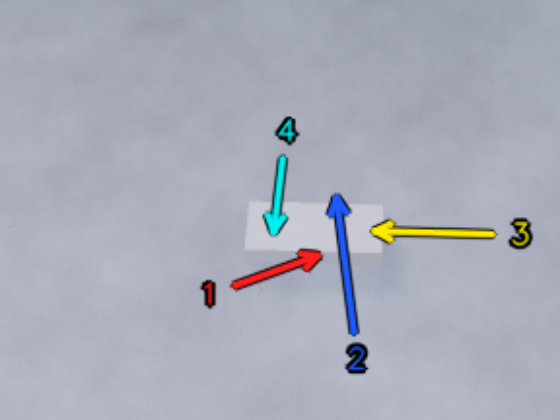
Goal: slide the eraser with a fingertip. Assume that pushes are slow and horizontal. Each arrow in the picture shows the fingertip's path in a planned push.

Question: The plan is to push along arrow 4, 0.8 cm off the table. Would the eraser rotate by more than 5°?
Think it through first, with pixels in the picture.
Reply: The push goes from [282, 158] to [273, 231].
In the picture, it goes mostly down.
The center of mass is at [315, 233].
The push's line passes left of the center of mass.
Pushing down, left of the center of mass, turns it counterclockwise.
Answer: Yes.
